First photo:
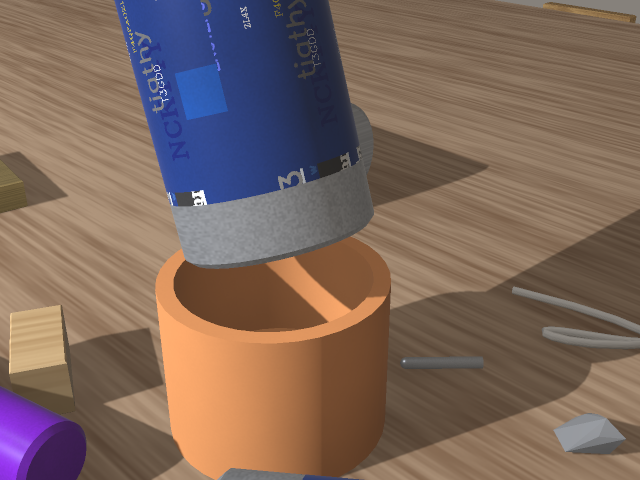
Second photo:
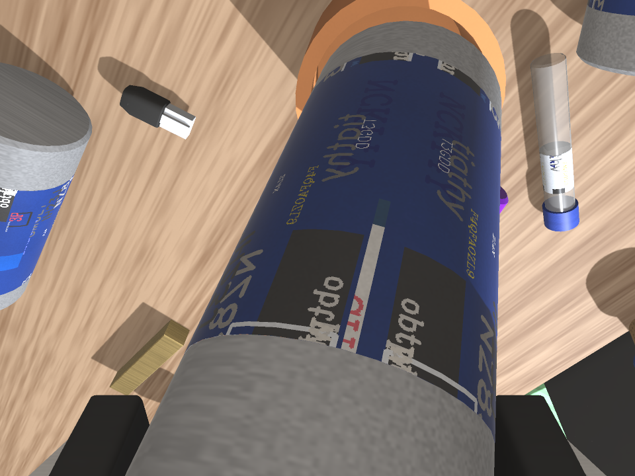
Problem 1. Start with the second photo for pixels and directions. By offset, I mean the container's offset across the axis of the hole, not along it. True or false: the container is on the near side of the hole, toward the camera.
True
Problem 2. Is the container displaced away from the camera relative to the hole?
No
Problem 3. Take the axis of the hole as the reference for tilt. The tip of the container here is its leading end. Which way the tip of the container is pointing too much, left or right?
It points too much to the right.
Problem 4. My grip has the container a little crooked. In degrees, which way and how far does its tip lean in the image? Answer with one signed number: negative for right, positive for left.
-16.1°
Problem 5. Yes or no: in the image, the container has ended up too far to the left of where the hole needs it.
No
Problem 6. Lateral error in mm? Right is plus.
2 mm
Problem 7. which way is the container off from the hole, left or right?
right
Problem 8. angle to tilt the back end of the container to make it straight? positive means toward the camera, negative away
+11.0°
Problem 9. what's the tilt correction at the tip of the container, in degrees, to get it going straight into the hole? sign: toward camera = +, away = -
-11.0°
